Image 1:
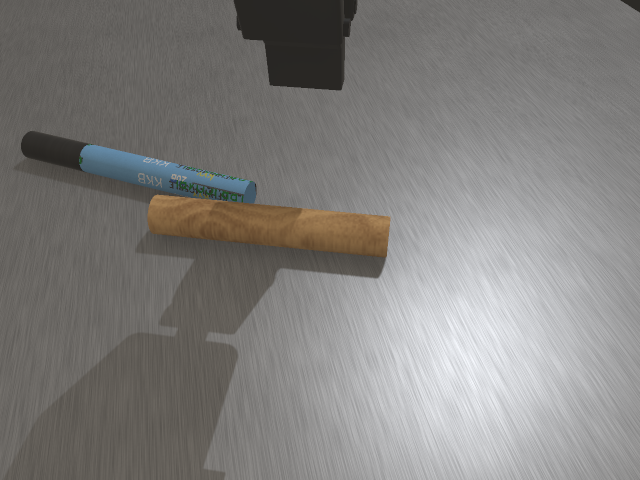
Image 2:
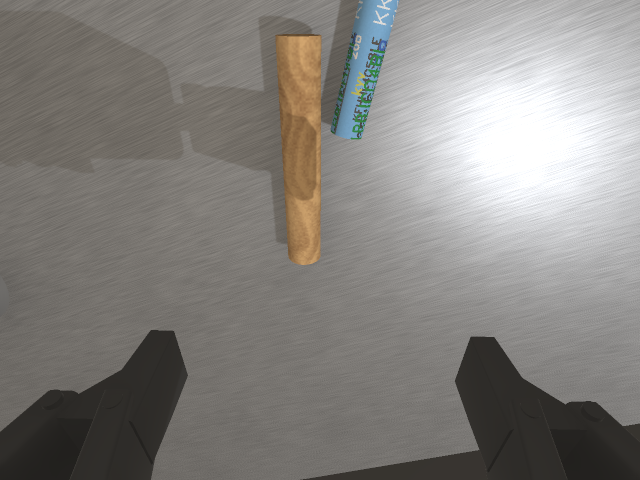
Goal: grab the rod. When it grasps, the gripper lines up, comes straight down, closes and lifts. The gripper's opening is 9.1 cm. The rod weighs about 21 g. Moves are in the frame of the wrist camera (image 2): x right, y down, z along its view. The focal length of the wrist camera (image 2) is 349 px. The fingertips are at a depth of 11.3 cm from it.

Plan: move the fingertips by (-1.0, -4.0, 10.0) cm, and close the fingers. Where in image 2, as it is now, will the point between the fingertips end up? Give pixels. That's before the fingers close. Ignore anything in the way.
(303, 236)

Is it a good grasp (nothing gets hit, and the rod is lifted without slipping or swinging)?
Yes.
